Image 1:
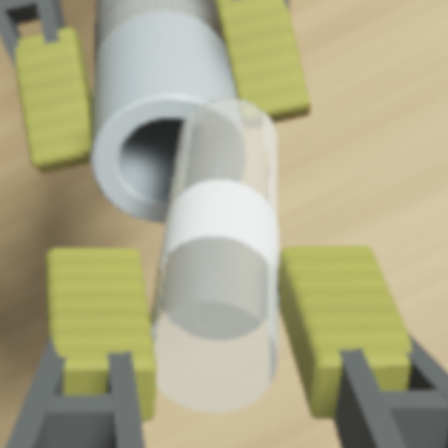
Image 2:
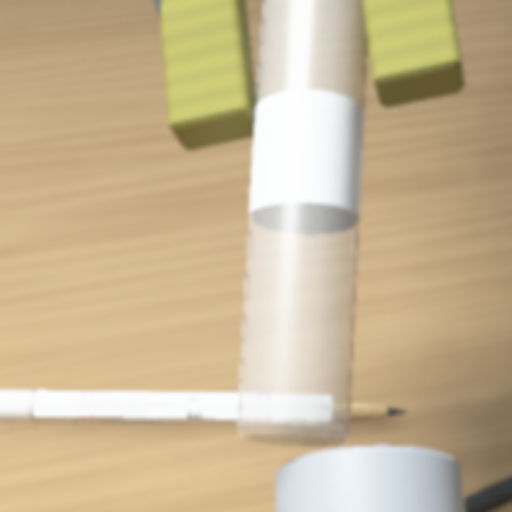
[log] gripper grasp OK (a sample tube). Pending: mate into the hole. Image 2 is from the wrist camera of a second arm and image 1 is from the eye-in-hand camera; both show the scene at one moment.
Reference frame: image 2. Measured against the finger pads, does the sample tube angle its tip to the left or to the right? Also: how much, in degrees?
Left, 10°

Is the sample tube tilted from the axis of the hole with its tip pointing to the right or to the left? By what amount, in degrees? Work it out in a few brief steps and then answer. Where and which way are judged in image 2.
Tip at (292, 440)
50 mm back along its center line: (315, 22)
If it were straight, that would be at (278, 57)
The difference has a component of 38.7 px to the right
At about 8.24 px/mm, that's 38.7 / 8.24 = 4.7 mm
Its back end leans asin(4.7 / 50) = 5° that way, so its tip points to the left
Answer: Left, 5°

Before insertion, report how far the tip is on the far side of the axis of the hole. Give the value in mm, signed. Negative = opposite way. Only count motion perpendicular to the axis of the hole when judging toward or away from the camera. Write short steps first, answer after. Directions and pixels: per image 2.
Image 2: tip at (292, 440), hole at (366, 470)
Image 1: tip at (228, 139), hole at (169, 162)
Let g be the gap along the axis, d the offset away from image 2's camera, and s the offset to the right in image 2
s ≈ -8.2 mm
In image 2 it looks 3.7 mm out along the axis: 0.97 g - 0.25 d - 0.01 s = 3.7
In image 1 it looks -2.5 mm out along the axis: 0.55 g + 0.83 d + 0.05 s = -2.5
Solving: g = 2.6 mm, d = -4.3 mm
Answer: -4.3

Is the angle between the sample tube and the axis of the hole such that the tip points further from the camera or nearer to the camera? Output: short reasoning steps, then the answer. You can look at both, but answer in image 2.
Tip at (292, 440)
50 mm back along its center line: (315, 22)
If it were straight, that would be at (278, 57)
The difference has a component of 38.0 px nearer to the camera
At about 4.85 px/mm, that's 38.0 / 4.85 = 7.8 mm
Its back end leans asin(7.8 / 50) = 9° that way, so its tip points further from the camera
Answer: Further
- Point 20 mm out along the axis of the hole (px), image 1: (175, 252)
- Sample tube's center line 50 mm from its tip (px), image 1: (211, 348)
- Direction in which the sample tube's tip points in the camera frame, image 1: [0.16, -0.39, 0.91]
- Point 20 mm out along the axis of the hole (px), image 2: (357, 307)
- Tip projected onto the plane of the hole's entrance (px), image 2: (293, 463)
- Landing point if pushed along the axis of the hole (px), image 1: (226, 128)
